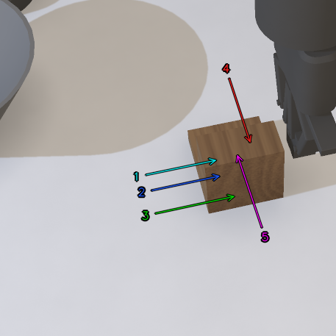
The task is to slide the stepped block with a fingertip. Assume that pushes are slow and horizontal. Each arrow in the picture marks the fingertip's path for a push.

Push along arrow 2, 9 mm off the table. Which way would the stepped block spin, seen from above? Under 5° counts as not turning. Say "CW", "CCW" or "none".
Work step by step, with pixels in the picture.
The push goes from (151, 190) to (218, 176).
In the picture, it goes mostly right.
The center of mass is at (238, 162). Projected to the push's height, it's at (238, 173).
The push's line passes through the center of mass.
Pushing right, through the center of mass, slides it with almost no turn.
Answer: none
